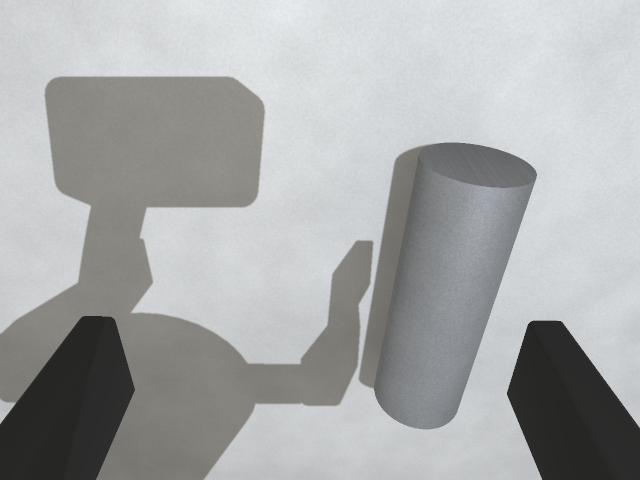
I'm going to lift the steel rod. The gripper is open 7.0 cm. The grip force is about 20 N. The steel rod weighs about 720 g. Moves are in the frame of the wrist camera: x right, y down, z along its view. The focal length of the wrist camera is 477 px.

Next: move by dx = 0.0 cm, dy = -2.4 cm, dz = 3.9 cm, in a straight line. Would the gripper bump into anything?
No
